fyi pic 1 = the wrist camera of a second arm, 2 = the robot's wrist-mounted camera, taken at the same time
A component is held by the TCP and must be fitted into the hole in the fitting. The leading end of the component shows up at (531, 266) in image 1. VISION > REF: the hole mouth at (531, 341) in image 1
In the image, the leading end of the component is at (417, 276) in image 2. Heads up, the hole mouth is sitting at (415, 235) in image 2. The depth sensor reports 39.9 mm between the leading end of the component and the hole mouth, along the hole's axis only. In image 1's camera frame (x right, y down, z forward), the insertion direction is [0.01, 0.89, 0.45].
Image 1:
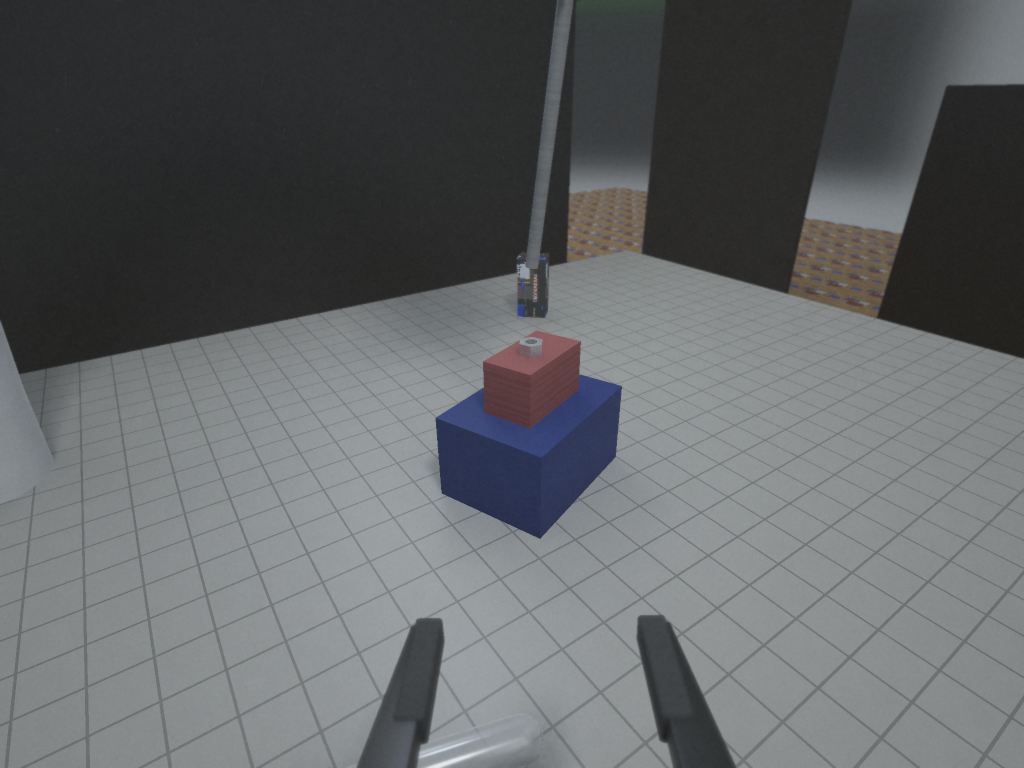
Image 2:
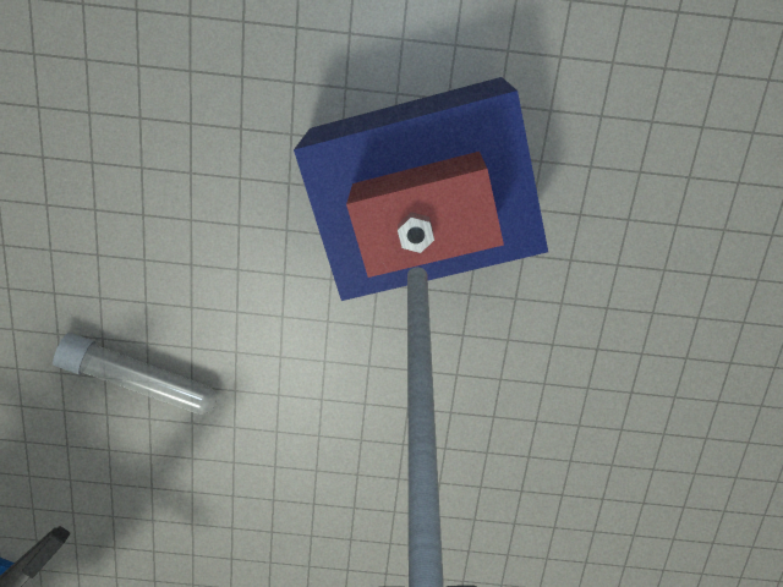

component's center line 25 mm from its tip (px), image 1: (537, 216)
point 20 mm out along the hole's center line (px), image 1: (531, 305)
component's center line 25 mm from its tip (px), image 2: (418, 322)
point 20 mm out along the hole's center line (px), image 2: (416, 254)
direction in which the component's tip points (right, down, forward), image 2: [0.02, -0.53, 0.85]
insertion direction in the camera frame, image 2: [0.02, -0.38, 0.92]
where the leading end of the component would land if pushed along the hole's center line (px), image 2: (416, 235)
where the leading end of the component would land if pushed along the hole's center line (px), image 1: (531, 341)
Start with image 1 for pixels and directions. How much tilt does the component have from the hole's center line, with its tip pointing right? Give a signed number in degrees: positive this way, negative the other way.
-6
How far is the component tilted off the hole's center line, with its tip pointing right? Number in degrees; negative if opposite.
-6
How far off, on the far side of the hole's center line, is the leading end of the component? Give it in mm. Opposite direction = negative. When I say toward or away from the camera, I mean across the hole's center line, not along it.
0
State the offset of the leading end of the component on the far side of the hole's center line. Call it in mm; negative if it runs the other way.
0
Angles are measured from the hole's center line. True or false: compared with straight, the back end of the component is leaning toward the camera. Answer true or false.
true
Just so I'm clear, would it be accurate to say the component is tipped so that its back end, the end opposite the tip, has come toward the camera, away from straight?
Yes
